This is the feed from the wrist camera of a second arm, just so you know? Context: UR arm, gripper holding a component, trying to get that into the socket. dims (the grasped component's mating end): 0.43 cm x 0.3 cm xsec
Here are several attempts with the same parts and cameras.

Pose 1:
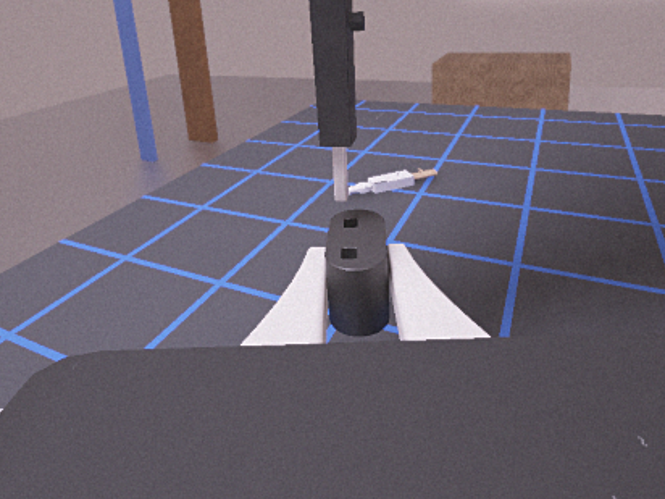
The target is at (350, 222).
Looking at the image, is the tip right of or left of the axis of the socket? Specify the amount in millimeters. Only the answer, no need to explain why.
Left, 2.0 mm

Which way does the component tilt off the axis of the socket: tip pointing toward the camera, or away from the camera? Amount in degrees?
Toward, 3°

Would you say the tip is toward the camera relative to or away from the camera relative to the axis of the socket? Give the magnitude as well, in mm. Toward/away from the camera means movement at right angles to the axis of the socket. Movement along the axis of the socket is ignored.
Away, 1.4 mm

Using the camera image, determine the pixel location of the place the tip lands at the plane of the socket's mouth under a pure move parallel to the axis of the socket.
(343, 220)

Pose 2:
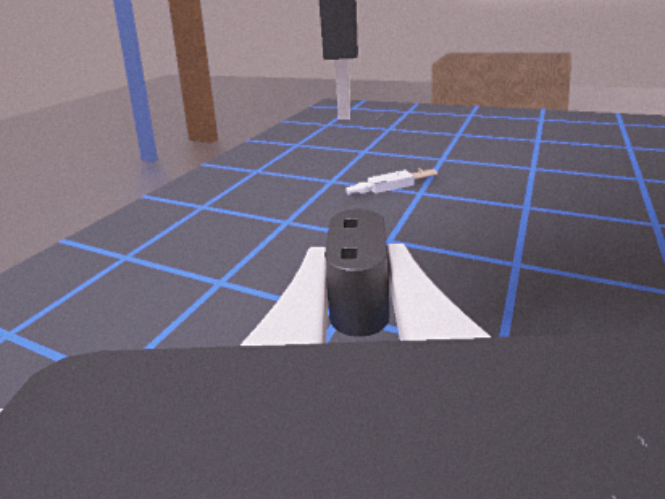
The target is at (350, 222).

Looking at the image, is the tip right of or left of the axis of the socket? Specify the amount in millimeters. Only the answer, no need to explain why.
0.0 mm

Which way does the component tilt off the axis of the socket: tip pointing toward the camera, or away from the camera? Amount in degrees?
0°

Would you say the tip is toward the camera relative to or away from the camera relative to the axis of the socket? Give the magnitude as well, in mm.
0.0 mm

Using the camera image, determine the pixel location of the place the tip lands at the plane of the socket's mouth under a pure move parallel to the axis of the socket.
(350, 222)

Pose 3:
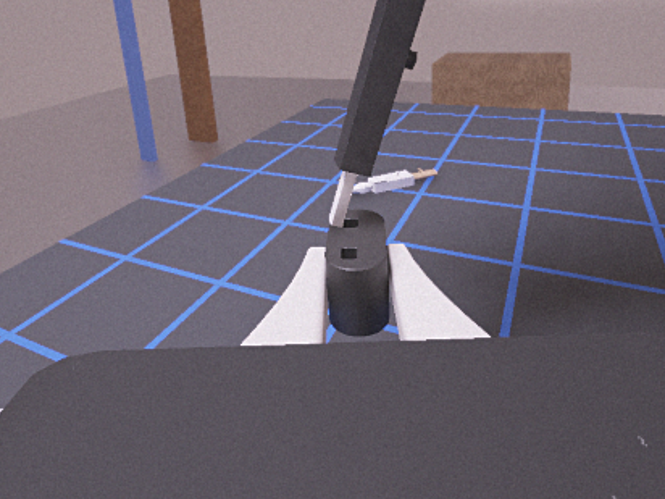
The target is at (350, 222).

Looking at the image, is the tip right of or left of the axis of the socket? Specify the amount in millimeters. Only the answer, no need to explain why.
Left, 4.1 mm

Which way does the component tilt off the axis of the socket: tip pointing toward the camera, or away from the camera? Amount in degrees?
Toward, 6°

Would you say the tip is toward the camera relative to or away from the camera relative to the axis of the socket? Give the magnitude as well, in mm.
Toward, 2.2 mm

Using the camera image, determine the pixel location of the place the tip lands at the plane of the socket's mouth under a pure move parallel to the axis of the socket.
(335, 227)

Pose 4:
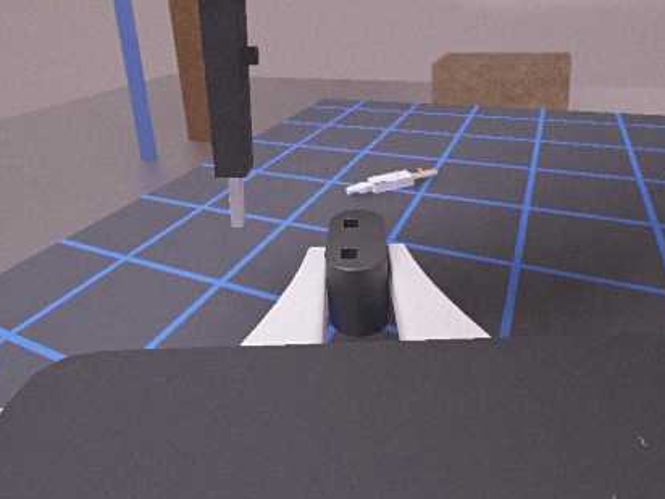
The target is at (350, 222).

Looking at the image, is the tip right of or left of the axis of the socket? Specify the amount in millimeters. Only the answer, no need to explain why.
Left, 29.9 mm

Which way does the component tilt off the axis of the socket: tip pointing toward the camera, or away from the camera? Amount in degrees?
0°

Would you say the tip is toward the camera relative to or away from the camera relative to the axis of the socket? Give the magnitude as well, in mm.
Away, 5.6 mm

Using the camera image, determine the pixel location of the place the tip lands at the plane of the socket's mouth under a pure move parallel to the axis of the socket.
(238, 224)

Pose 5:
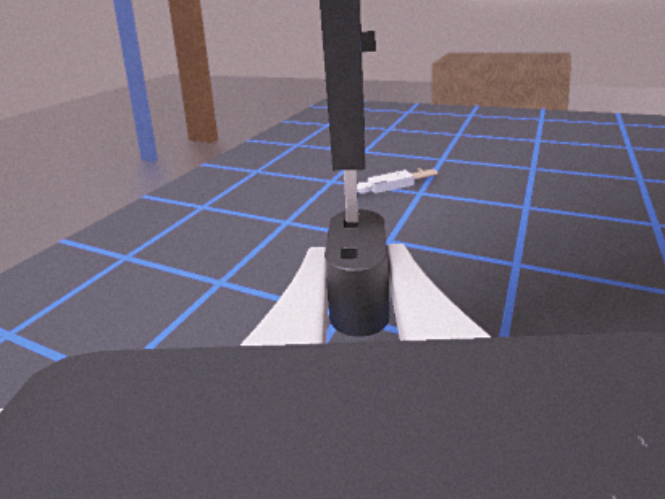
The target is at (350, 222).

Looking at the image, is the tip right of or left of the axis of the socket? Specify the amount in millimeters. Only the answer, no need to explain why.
Right, 0.6 mm

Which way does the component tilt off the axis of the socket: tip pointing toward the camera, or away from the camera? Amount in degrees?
0°

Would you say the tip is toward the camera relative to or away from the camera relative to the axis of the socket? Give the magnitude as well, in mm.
Toward, 1.8 mm

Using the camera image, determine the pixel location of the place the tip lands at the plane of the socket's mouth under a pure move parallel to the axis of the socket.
(353, 225)

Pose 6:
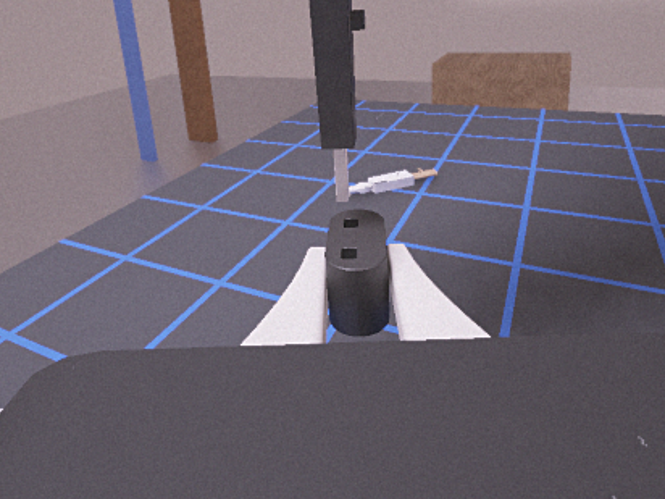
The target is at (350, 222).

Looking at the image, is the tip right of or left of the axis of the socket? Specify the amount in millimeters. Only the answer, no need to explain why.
Left, 1.7 mm

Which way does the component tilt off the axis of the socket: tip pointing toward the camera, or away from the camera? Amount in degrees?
0°

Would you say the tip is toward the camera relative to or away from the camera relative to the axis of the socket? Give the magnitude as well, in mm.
Toward, 0.1 mm

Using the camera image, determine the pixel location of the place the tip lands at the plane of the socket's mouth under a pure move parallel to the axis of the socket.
(344, 223)

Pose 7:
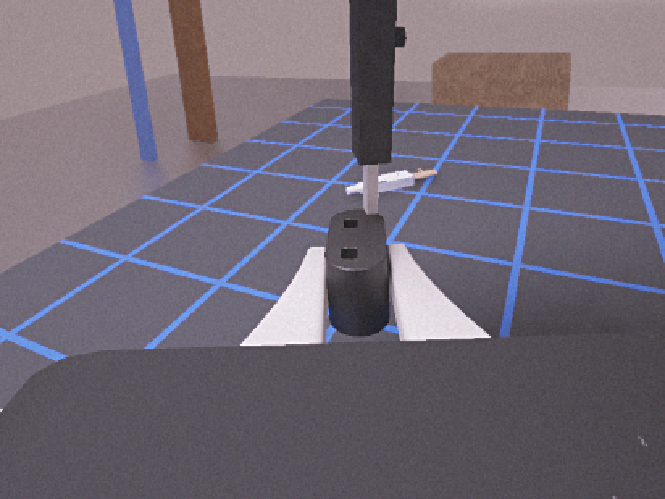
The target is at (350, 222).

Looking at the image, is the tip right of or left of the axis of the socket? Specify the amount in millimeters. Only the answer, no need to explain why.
Right, 5.4 mm

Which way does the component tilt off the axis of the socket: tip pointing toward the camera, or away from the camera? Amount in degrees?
Away, 3°

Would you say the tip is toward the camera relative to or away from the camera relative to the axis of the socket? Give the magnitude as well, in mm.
Away, 1.2 mm

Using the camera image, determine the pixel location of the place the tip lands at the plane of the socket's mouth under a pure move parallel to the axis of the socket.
(370, 219)

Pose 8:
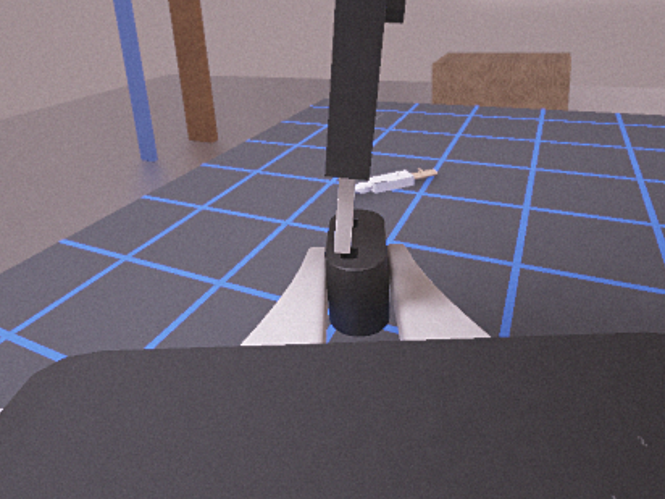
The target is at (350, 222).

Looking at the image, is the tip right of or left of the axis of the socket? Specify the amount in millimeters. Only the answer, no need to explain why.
Left, 2.2 mm

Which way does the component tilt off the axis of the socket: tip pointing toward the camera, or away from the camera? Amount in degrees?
Toward, 6°

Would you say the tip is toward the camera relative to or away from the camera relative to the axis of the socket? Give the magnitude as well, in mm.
Toward, 33.0 mm

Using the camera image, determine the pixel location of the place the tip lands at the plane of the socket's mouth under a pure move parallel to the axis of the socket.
(345, 300)
